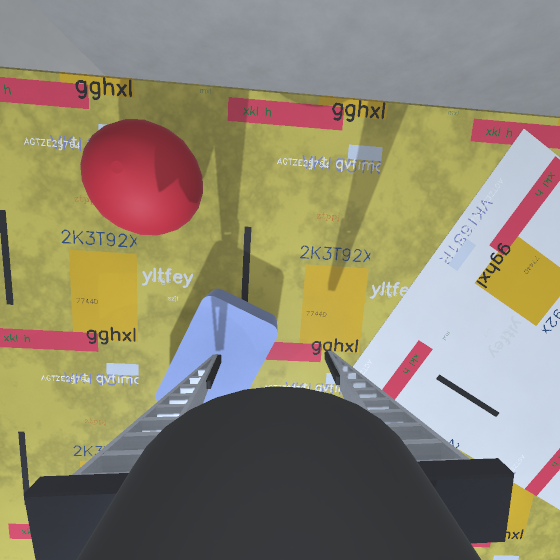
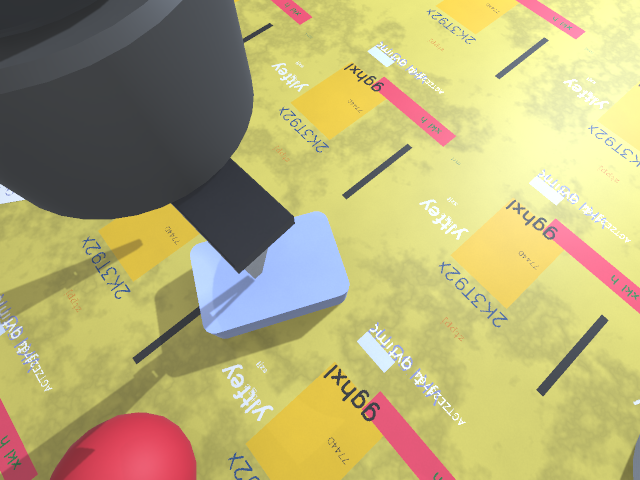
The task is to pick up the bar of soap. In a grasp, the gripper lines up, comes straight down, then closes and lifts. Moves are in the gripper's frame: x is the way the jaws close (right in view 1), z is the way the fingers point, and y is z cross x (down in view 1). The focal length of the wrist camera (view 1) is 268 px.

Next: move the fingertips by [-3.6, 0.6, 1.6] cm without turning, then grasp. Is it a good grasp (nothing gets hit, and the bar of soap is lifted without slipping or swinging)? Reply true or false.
true

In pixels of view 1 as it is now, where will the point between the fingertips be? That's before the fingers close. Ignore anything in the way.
[219, 357]
